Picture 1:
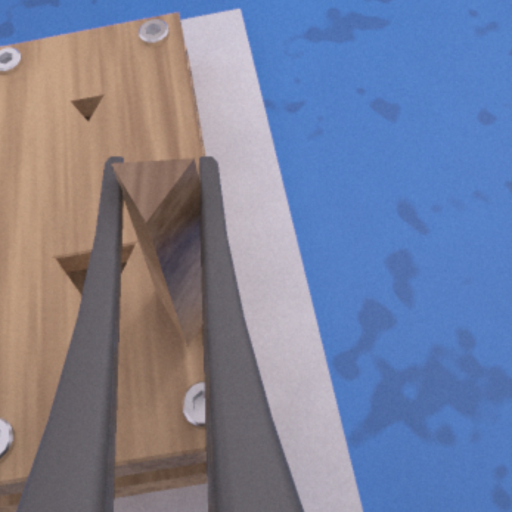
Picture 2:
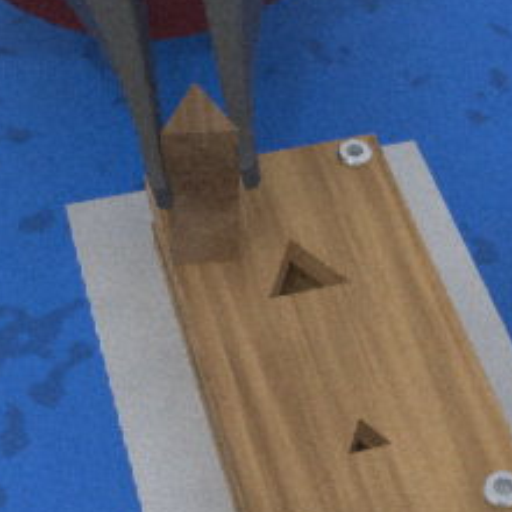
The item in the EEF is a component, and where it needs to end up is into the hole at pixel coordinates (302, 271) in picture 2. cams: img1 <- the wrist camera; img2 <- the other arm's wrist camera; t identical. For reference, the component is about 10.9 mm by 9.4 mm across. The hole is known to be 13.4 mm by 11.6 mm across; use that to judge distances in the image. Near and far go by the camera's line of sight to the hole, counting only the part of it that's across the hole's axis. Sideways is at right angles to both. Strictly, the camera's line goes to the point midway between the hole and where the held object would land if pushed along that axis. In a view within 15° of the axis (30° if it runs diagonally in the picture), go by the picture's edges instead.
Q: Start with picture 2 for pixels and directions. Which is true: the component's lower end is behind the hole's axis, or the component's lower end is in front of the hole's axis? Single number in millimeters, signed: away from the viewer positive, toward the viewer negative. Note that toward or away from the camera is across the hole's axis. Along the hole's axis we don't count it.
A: 5.3
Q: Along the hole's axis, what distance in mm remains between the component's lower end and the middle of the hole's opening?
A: 0.6 mm
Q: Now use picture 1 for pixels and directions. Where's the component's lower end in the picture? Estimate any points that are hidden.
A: (189, 308)
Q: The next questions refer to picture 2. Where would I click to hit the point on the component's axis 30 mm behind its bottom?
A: (198, 118)
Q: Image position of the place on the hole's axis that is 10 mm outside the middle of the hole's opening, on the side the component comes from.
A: (303, 227)
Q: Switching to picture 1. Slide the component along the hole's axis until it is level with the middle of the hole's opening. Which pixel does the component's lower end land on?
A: (190, 309)
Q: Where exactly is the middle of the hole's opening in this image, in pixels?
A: (96, 272)
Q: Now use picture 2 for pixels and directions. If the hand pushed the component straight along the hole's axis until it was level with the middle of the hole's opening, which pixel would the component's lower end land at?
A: (204, 249)
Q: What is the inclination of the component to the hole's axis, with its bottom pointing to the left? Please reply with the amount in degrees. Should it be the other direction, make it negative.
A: 2
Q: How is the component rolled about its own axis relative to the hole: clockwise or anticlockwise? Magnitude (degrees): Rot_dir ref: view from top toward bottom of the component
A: clockwise, 9°
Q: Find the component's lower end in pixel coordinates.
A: (204, 247)
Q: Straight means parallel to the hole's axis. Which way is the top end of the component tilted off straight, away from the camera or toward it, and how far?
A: Toward the camera, 7 degrees
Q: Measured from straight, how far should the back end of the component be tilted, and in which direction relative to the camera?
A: 7°, away from the camera
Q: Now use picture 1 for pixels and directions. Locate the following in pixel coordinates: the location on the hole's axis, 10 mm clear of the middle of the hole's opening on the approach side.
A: (81, 243)
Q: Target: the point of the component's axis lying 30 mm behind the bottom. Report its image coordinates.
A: (151, 184)
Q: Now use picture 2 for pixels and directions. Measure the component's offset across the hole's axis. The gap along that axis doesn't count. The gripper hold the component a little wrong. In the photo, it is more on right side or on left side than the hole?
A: Left side
